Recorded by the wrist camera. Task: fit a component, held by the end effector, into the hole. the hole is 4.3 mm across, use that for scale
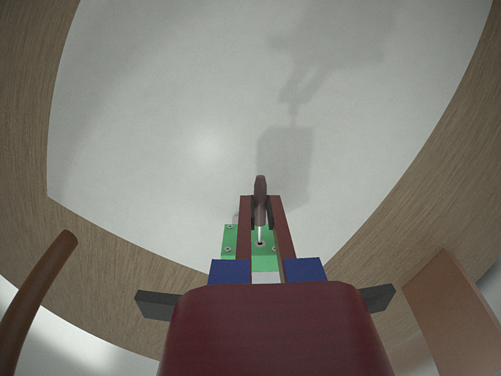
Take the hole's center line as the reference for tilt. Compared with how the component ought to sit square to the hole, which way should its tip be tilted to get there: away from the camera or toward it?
Away from the camera

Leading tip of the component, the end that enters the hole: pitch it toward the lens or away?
Away

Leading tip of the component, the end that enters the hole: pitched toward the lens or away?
Toward the lens
